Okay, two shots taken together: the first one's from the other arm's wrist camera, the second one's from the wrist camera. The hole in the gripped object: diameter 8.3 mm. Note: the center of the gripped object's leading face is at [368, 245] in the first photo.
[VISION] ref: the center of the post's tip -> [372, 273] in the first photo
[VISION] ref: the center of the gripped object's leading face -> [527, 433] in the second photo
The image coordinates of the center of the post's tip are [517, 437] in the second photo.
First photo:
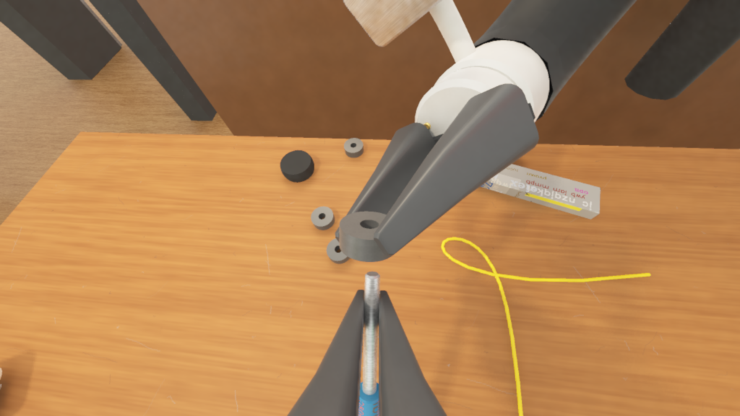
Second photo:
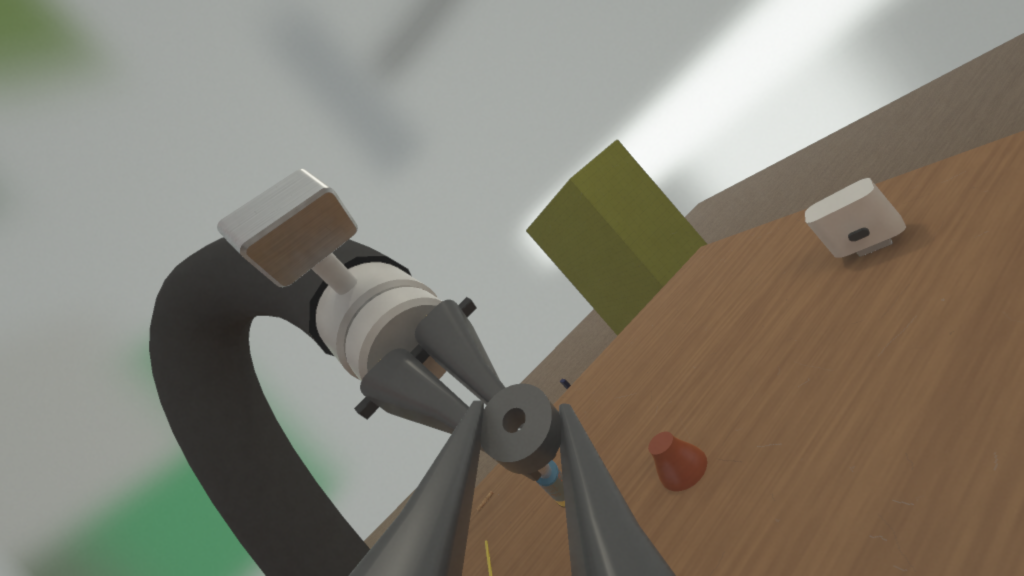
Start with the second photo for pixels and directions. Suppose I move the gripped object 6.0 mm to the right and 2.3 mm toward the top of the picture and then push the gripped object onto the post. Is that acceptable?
Not yet. That move goes the wrong way. Tilt the gripped object's rear end 11 degrees to the right and 8 degrees toward the bottom of the picture, pivoting on its leading end. Shift the gripped object 6.0 mm to the left and 2.3 mm toward the top of the picture. Then guide it straight on.
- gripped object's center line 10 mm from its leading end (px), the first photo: [369, 225]
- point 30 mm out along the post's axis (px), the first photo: [374, 205]
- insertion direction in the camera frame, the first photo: [-0.02, 0.98, 0.19]
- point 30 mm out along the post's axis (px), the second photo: [494, 408]
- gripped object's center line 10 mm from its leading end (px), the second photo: [514, 421]
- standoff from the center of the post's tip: 10.8 mm
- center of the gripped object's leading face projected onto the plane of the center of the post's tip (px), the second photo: [533, 442]
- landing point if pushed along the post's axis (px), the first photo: [367, 267]
